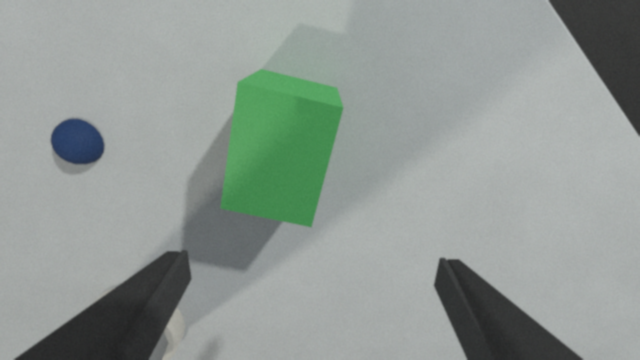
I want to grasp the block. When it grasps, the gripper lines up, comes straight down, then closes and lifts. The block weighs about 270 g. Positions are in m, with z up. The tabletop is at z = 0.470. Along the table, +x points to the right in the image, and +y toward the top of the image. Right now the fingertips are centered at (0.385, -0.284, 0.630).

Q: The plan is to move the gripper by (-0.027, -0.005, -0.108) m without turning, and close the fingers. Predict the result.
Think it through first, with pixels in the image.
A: Open fingertips: (210, 161) and (336, 165)
Their height above the table: 0.052 m
Way in: clear.
The fingers overlap it by 0.021 m from their tips.
Width at the pads: 0.058 m
Once gripped, the pads press on it about 10° from head-on.
Weight: about 270 g
Center of mass: (284, 142), 0.009 m horizontally from the middle of where it's gripped
The pads can hold that.
Answer: It's held firmly, and lifts cleanly.
